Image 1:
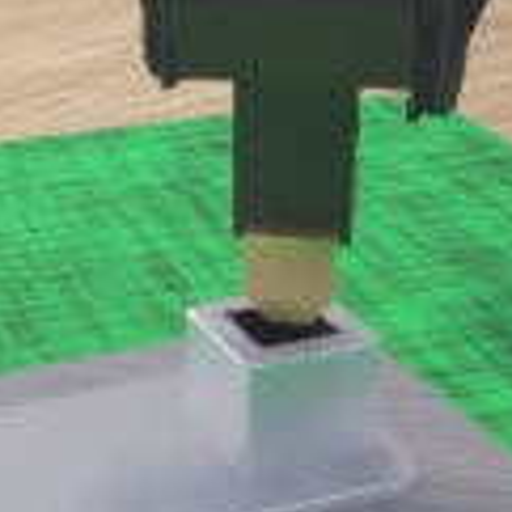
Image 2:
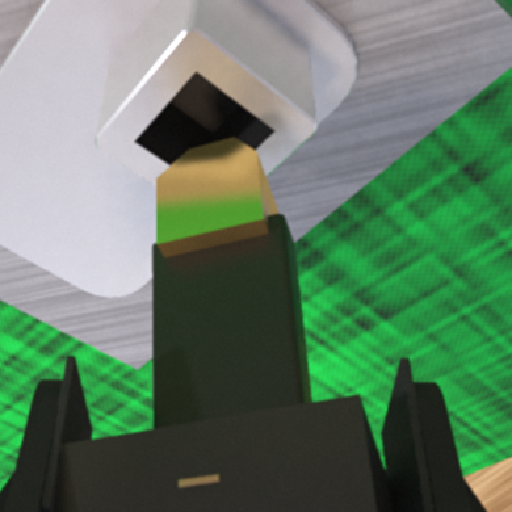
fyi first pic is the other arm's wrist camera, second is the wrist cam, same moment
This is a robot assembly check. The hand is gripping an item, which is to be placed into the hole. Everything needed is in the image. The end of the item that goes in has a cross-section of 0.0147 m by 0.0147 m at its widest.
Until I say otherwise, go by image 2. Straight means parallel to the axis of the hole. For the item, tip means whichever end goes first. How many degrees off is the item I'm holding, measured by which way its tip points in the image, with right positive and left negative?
-4°
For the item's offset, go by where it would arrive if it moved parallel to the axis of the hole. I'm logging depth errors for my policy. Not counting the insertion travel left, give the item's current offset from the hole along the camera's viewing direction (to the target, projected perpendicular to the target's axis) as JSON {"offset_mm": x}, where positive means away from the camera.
{"offset_mm": 1.5}
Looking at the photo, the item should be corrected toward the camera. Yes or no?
Yes
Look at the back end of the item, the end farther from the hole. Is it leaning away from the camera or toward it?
Away
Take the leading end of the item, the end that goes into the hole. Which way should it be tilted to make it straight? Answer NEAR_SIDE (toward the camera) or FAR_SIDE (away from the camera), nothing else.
FAR_SIDE
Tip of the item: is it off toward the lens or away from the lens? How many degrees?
Toward the lens, 9°
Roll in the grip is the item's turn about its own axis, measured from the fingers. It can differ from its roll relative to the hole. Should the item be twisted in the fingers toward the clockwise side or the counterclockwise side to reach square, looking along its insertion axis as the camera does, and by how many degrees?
the clockwise side, 16 degrees
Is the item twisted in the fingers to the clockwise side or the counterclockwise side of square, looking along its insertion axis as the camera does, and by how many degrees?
the counterclockwise side, 16 degrees
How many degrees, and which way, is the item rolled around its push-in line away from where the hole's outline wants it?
33° clockwise.
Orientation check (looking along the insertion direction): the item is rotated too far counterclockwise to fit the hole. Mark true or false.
False
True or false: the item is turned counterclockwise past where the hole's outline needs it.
False
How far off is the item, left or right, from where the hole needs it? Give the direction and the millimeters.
2.4 mm right
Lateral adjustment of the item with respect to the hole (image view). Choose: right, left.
Left
